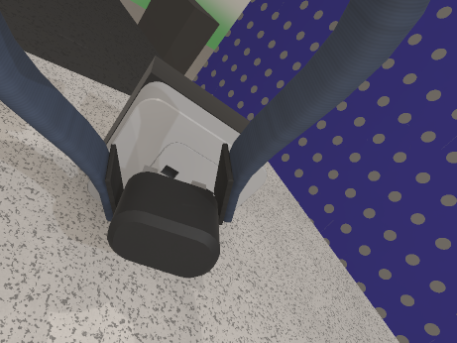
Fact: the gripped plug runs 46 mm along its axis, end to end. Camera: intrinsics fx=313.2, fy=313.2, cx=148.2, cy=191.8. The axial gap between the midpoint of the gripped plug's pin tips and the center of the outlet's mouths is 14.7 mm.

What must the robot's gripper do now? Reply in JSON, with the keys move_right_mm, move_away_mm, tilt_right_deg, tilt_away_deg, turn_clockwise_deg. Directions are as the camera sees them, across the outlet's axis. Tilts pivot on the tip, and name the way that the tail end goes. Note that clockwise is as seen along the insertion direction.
{"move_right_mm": 6.5, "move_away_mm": 13.2, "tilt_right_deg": 3, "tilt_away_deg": 4, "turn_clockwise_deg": 17}

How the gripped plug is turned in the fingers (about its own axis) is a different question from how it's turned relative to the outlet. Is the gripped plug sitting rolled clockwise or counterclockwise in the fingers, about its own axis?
clockwise

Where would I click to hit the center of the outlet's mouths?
x=187, y=182

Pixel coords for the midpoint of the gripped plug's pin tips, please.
x=174, y=177

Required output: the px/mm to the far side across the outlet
1.6

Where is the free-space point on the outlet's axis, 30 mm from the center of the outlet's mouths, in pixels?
x=188, y=224

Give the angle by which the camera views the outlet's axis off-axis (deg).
36 degrees

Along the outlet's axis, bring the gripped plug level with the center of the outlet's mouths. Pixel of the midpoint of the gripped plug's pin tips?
x=174, y=160
